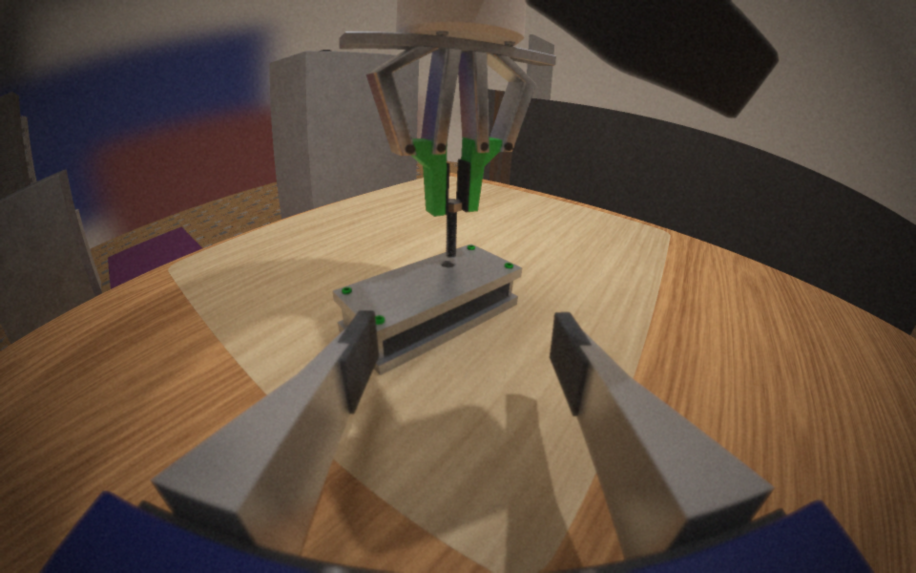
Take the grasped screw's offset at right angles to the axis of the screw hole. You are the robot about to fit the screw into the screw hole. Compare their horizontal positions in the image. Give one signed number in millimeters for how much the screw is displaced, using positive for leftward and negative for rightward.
-1.4 mm
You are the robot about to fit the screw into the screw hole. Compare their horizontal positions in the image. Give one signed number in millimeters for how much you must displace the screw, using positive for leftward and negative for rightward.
+1.4 mm
